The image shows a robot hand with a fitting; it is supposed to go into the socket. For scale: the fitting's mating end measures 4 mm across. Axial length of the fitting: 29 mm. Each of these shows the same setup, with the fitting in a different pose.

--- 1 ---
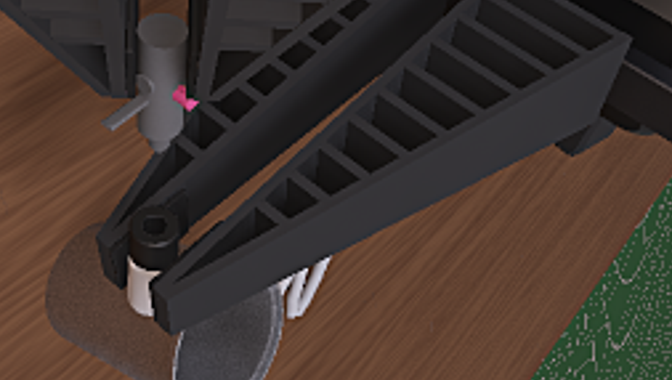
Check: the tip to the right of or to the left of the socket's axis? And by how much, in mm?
0 mm

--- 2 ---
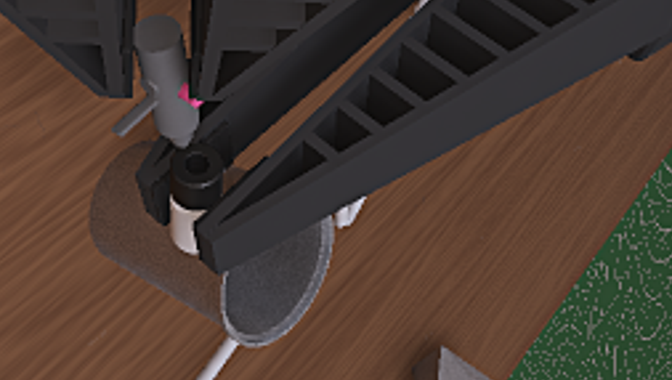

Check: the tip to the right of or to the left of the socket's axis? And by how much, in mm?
Left, 2 mm

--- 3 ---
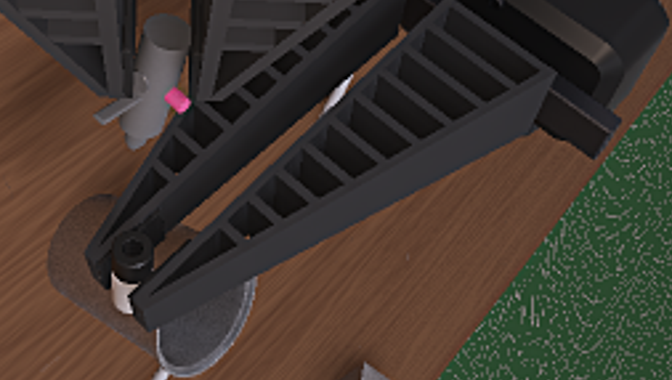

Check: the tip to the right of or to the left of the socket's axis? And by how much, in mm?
0 mm

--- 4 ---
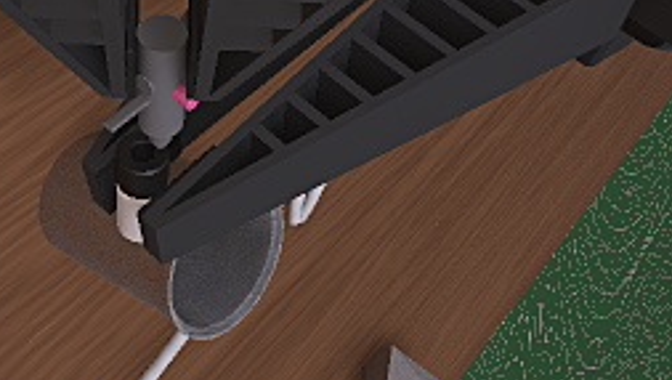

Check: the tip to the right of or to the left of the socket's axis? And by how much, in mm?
Right, 3 mm

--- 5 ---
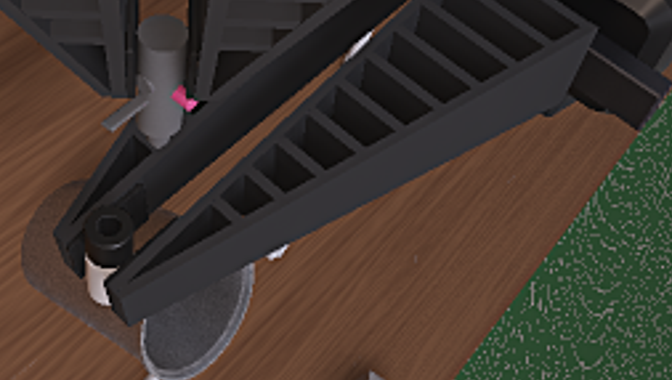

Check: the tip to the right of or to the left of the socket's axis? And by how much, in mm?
Right, 9 mm

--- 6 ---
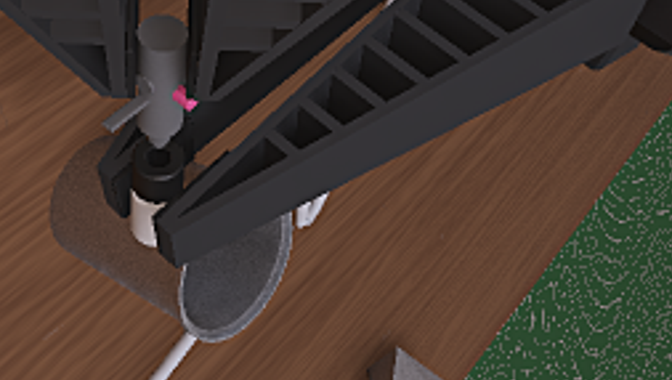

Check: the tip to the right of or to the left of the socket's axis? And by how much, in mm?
0 mm
